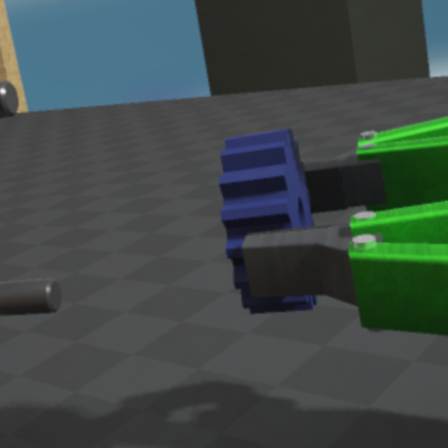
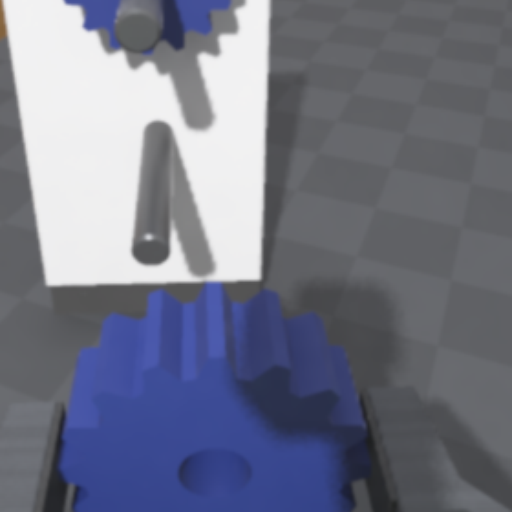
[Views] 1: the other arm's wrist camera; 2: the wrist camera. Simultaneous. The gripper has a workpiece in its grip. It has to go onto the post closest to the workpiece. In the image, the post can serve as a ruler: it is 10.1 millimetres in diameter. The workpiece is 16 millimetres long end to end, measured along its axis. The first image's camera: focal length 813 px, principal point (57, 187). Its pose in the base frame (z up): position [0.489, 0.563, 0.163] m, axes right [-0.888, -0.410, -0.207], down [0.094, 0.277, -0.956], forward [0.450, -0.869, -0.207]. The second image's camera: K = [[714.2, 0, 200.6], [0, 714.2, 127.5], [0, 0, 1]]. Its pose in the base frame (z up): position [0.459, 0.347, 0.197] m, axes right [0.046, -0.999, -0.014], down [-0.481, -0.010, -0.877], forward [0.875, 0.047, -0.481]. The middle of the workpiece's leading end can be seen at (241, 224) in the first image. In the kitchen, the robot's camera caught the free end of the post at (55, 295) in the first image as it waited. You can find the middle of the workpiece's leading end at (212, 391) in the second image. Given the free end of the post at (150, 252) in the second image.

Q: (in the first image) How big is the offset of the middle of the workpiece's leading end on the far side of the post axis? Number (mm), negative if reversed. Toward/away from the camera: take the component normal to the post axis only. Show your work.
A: The first image: leading end at (241, 224), post at (55, 295)
The second image: leading end at (212, 391), post at (150, 252)
Let g be the gap along the axis, d the offset away from the first image's camera, and s the offset downward in the first image
s ≈ -15.5 mm
In the first image it looks 52.4 mm out along the axis: 0.92 g + 0.4 d + 0.01 s = 52.4
In the second image it looks 12.2 mm across the axis (right is positive): 0.97 d - 0.23 s = 12.2
Solving: g = 53.3 mm, d = 8.9 mm
Answer: 8.9
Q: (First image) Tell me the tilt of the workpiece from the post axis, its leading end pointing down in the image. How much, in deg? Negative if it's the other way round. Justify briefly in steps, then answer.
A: Leading end at (241, 224)
10 mm back along its center line: (278, 220)
If it were straight, that would be at (278, 221)
The difference has a component of 0.7 px up in the image
At about 3.7 px/mm, that's 0.7 / 3.7 = 0.2 mm
Its back end leans asin(0.2 / 10) = 1° that way, so its leading end points down in the image
Answer: 1
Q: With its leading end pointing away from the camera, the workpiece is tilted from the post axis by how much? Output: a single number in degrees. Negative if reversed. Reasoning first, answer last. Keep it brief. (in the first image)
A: If it were straight, the workpiece would be seen about 79° from end-on
It's seen about 79° from end-on
Its back end leans 79 - 79 = 0°
Answer: 0
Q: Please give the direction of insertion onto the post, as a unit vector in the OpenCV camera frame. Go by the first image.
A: [-0.91, 0.11, 0.39]
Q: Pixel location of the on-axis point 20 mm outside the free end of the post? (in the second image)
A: (147, 309)
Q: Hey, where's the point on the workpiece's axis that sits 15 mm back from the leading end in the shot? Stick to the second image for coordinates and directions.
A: (214, 466)
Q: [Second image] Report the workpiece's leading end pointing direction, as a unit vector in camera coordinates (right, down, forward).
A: [-0.01, -0.46, 0.89]
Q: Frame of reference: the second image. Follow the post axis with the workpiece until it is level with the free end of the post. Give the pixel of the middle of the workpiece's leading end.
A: (204, 212)
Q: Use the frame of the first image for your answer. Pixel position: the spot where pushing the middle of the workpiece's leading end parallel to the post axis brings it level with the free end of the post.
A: (63, 241)
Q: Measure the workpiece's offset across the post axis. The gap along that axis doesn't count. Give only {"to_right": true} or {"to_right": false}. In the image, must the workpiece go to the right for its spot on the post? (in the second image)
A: {"to_right": false}
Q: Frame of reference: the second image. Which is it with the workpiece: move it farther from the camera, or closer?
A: Move it farther from the camera, 12.3 mm.
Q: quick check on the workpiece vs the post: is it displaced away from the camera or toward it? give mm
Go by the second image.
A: toward the camera, 12.3 mm
